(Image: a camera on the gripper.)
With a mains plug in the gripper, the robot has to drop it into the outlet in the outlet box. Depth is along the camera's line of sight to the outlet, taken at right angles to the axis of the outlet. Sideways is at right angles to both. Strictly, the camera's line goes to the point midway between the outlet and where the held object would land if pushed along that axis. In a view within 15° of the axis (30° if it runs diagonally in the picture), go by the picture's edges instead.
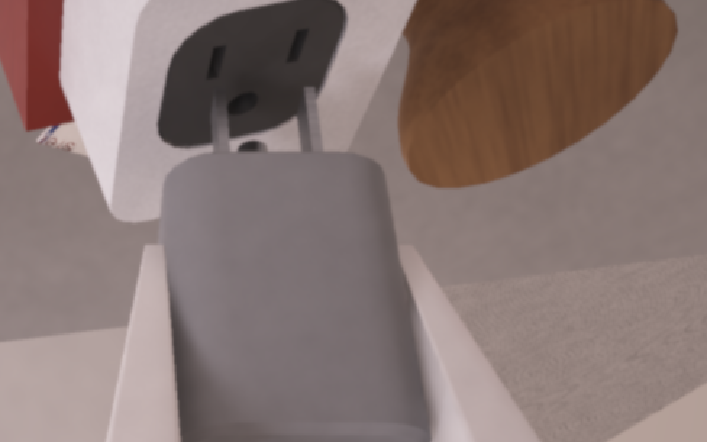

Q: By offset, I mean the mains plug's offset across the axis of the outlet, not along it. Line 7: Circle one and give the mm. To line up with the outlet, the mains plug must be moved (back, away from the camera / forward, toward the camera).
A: Forward, toward the camera, 4.0 mm

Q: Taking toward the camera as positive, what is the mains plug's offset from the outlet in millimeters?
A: -4.0 mm

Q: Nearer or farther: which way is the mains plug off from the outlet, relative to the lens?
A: Farther

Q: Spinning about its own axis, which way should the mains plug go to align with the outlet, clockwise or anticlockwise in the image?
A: It should go clockwise.

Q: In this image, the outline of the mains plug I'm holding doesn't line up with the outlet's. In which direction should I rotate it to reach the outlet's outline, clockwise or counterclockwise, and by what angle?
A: Clockwise, 4°.

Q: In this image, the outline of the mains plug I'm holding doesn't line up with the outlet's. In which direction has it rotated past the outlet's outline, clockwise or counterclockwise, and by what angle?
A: Counterclockwise, 4°.

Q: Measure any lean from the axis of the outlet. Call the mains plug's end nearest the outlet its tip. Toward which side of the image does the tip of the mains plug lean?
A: Right

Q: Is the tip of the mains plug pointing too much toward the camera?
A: No

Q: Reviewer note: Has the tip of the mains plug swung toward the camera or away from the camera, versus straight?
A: The tip has swung 10° away from the camera.

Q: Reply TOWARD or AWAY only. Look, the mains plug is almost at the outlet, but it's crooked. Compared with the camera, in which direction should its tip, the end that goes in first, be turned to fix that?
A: TOWARD

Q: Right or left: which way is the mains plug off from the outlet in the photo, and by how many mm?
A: Left, 2.0 mm
